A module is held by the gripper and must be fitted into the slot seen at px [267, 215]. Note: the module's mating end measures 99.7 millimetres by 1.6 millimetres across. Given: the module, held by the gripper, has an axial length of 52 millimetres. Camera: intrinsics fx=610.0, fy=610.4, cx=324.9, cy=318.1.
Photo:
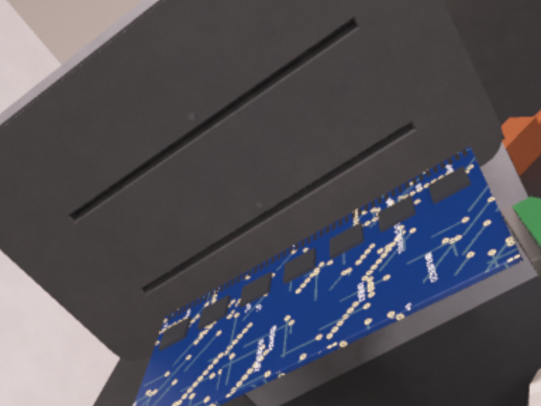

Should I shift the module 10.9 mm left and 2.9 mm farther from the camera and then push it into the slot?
No. Swing the module's rear end 3° right and 2° closer to the camera, pivoting on its leading end. Then make that move, and guide it straight in.
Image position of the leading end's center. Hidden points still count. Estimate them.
[304, 241]
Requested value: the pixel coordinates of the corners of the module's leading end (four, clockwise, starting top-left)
[172, 312], [460, 151], [462, 156], [175, 316]
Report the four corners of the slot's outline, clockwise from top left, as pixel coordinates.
[146, 286], [404, 127], [407, 133], [150, 291]
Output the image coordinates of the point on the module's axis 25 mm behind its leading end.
[300, 293]
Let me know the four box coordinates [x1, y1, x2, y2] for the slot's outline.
[146, 127, 407, 291]
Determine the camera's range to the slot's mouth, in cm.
19.0 cm
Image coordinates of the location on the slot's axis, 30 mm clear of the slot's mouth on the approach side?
[263, 265]
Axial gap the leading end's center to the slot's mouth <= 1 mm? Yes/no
no
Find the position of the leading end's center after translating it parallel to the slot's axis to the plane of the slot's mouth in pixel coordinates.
[303, 208]
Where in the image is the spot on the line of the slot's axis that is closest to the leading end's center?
[264, 249]
